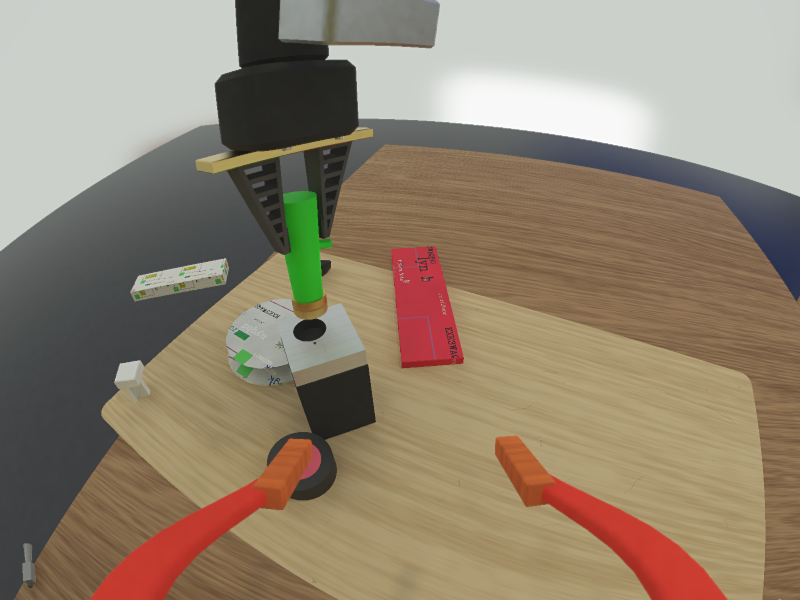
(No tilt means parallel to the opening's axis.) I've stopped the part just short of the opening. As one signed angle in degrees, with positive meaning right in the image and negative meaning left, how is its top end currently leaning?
3°
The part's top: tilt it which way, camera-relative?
Toward the camera.
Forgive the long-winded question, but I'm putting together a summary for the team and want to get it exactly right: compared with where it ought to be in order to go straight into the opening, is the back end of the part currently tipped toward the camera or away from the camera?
Away
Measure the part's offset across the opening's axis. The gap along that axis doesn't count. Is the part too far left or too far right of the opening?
right
